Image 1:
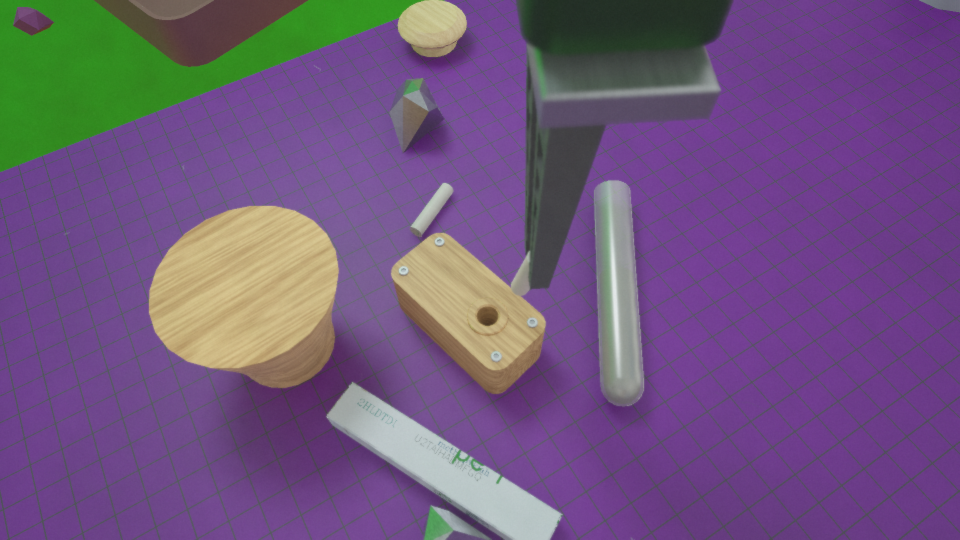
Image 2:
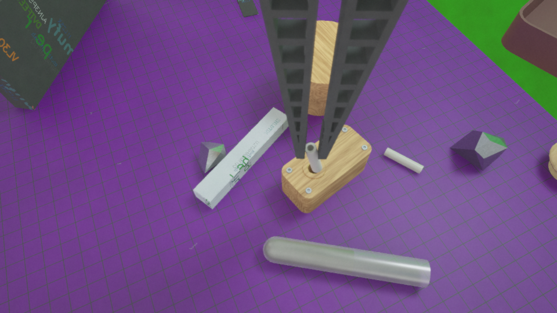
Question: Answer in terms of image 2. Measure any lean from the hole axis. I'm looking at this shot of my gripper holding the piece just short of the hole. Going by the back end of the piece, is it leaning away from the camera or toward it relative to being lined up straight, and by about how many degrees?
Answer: Toward the camera, 9°
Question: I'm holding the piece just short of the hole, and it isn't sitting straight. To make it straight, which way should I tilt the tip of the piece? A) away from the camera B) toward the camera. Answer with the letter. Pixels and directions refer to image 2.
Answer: B
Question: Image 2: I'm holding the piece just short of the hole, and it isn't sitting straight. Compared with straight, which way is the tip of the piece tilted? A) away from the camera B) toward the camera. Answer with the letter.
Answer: A
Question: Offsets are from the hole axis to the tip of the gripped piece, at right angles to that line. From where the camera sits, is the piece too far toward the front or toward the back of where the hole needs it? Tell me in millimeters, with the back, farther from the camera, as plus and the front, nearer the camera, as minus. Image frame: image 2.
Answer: -11.5 mm
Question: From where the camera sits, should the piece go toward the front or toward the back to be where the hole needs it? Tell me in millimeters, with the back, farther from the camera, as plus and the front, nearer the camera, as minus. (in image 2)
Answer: +11.5 mm
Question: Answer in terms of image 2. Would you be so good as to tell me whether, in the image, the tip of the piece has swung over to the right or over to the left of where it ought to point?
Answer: It has swung 10° over to the right.
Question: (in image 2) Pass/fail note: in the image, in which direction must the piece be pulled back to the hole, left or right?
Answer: Left
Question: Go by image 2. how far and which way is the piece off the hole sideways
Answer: 1.7 mm right
